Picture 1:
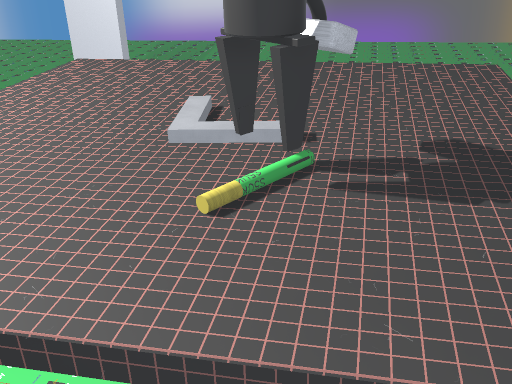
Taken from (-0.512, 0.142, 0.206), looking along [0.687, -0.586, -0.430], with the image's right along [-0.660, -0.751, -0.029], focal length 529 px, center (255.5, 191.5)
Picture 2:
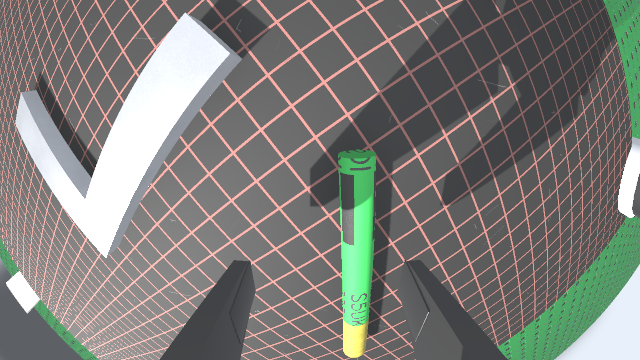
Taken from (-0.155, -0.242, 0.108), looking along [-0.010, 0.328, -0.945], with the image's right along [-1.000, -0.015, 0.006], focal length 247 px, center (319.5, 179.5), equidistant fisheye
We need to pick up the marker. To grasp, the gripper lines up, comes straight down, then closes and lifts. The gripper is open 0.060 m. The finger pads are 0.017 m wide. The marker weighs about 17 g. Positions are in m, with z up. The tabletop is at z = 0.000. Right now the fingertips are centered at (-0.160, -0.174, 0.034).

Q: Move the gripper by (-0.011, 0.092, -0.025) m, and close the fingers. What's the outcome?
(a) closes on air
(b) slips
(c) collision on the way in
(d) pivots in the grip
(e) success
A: e

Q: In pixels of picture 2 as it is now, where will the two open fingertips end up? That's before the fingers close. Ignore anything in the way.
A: (295, 346) and (379, 344)

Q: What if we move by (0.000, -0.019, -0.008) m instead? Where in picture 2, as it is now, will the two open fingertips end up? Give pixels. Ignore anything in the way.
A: (252, 226) and (402, 226)

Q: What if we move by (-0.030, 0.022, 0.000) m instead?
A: (325, 314) and (447, 303)
